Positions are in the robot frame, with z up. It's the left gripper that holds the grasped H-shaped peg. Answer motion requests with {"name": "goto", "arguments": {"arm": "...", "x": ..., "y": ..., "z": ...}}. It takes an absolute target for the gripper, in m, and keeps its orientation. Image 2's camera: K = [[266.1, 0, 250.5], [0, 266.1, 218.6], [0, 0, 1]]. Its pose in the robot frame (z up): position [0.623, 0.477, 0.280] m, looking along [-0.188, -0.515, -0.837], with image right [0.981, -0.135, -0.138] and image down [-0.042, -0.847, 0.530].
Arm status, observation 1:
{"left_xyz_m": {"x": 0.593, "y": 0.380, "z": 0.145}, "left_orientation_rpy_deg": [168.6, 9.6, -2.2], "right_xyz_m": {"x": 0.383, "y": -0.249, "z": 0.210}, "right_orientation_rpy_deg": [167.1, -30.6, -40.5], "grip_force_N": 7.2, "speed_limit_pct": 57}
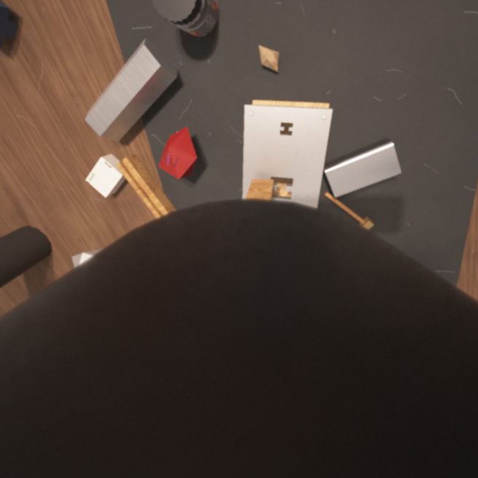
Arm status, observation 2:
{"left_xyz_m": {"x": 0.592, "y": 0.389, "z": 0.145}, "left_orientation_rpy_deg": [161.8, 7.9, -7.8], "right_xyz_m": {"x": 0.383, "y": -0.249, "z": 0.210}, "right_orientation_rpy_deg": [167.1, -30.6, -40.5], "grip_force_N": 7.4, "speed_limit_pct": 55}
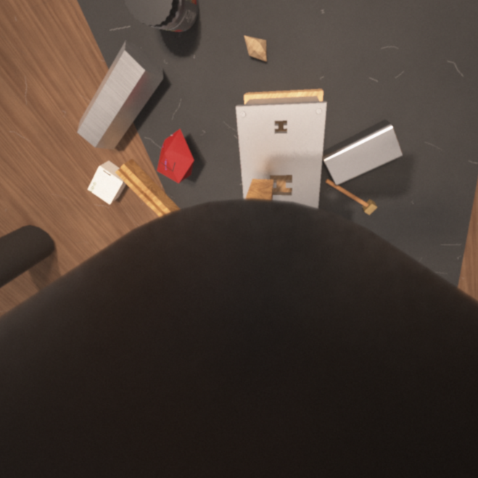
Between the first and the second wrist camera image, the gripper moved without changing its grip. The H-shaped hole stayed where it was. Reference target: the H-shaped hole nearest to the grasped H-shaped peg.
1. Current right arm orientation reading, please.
[167.1, -30.6, -40.5]
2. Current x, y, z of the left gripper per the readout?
{"x": 0.592, "y": 0.389, "z": 0.145}
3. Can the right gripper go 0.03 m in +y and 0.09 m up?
{"name": "goto", "arguments": {"arm": "right", "x": 0.383, "y": -0.219, "z": 0.300}}
